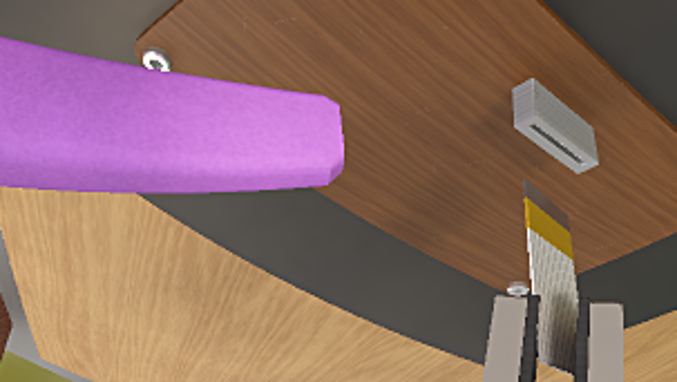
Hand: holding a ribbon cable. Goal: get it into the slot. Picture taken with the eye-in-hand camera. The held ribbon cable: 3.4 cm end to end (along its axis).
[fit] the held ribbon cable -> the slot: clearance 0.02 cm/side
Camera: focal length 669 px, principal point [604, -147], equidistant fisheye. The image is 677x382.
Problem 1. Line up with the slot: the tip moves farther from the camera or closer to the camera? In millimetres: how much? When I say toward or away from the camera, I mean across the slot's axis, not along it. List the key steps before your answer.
Tip at [546, 198], slot at [558, 146]
Gap along the axis ≈ 8.8 mm
Pushed straight in, it lands at [542, 160]
Its miss has a component of 12.9 px farther from the camera
Scale that way ≈ 3.12 px/mm
Offset = 12.9 / 3.12 = 4.1 mm
=> closer, 4.1 mm

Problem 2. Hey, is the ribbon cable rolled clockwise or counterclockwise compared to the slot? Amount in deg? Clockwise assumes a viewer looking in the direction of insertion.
clockwise, 8°

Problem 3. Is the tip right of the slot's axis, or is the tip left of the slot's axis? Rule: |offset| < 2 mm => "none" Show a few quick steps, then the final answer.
Tip at [546, 198], slot at [558, 146]
Gap along the axis ≈ 8.8 mm
Pushed straight in, it lands at [542, 160]
Its miss has a component of 17.3 px left
Scale that way ≈ 5.37 px/mm
Offset = 17.3 / 5.37 = 3.2 mm
=> left

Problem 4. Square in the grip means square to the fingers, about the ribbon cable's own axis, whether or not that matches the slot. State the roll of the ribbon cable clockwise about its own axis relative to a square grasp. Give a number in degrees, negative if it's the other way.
-29
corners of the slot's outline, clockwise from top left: [529, 127], [534, 125], [585, 163], [580, 165]
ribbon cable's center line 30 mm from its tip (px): [562, 350]
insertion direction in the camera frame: [-0.14, -0.46, 0.88]
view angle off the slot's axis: 53°
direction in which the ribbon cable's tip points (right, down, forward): [-0.14, -0.48, 0.87]
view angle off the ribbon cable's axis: 58°
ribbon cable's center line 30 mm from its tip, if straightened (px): [563, 349]
